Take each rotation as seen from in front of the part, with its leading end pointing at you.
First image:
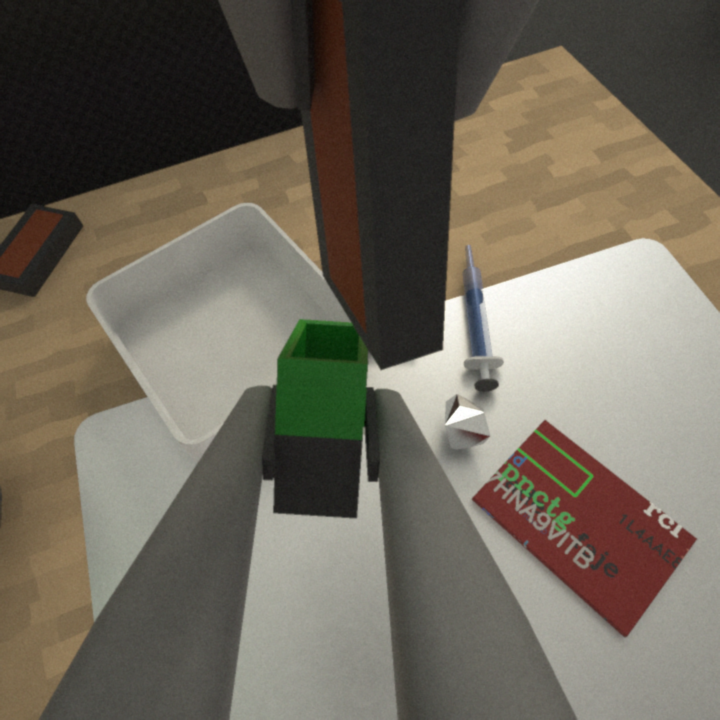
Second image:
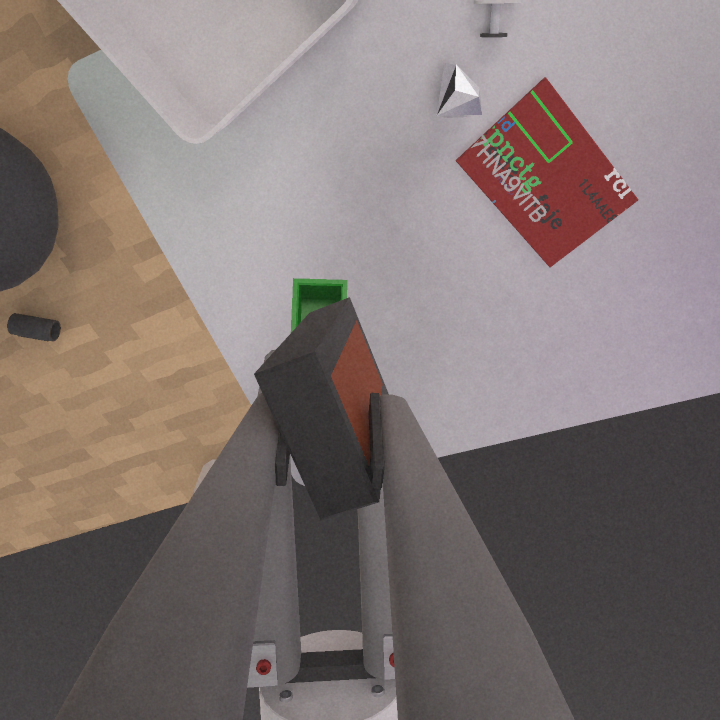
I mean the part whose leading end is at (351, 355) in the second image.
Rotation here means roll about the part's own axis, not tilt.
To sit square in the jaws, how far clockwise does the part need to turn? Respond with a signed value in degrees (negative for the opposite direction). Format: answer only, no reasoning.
-24.5

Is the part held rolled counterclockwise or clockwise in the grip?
Clockwise
